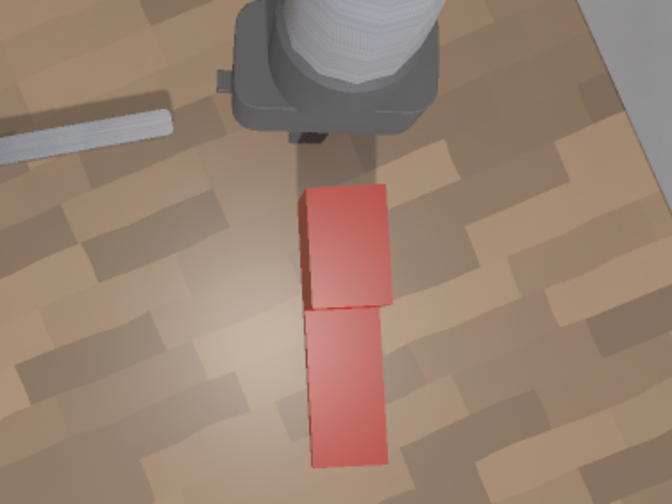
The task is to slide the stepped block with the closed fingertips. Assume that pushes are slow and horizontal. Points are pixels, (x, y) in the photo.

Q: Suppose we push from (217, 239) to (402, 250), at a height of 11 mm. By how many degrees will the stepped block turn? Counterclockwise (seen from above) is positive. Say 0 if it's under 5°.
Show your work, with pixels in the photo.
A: In the photo, it goes mostly right.
The center of mass is at (343, 283).
The push's line passes above the center of mass.
Pushing right, above the center of mass, turns it clockwise.
Answer: -51
